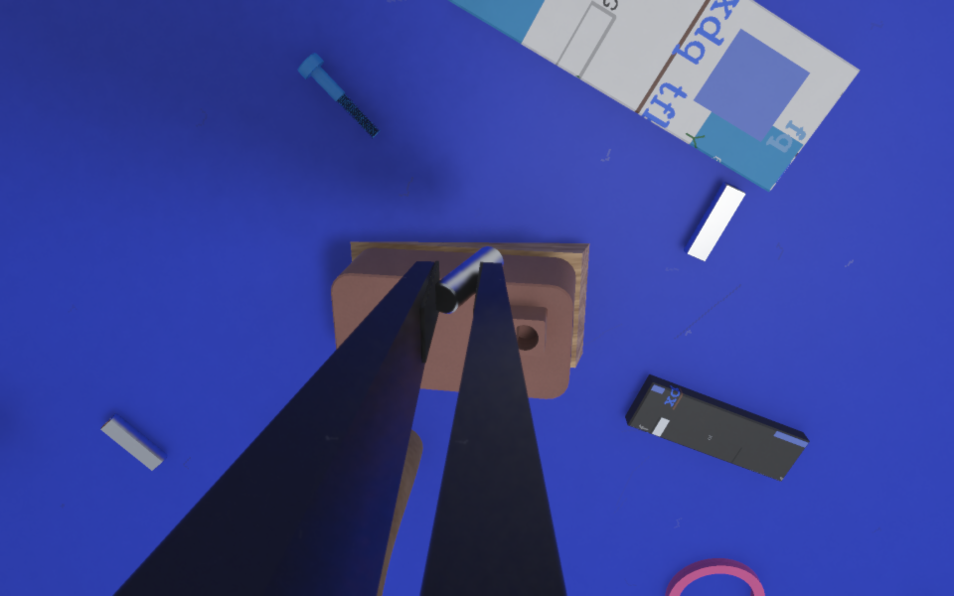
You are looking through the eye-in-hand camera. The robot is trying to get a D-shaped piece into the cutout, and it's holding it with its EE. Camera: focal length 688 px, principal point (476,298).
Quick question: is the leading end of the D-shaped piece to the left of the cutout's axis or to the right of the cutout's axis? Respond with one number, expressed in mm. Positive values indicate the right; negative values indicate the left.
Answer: -14.8
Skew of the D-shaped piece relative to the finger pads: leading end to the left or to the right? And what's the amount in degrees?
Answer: 24° right
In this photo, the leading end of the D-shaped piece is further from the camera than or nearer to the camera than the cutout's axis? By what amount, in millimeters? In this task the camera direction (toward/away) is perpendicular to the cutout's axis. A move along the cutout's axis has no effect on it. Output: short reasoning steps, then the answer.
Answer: Leading end at (490,260), cutout at (524,337)
Gap along the axis ≈ 9.6 mm
Pushed straight in, it lands at (495,248)
Its miss has a component of 77.2 px nearer to the camera
Scale that way ≈ 3.35 px/mm
Offset = 77.2 / 3.35 = 23.0 mm
Final answer: 23.0 mm nearer
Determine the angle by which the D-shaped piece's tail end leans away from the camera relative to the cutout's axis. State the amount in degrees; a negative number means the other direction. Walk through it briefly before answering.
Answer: Leading end at (490,260)
20 mm back along its center line: (452,291)
If it were straight, that would be at (477,289)
The difference has a component of 10.7 px further from the camera
At about 3.97 px/mm, that's 10.7 / 3.97 = 2.7 mm
Its tail end leans asin(2.7 / 20) = 8° that way, so its leading end points nearer to the camera
Final answer: 8
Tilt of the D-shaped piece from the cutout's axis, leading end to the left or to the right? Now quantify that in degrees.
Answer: 16° right
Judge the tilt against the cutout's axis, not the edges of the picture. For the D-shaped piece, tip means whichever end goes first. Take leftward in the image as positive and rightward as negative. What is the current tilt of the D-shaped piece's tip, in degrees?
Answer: -16°
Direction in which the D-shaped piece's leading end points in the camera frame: [0.45, -0.40, 0.79]
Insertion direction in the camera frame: [0.16, -0.39, 0.91]
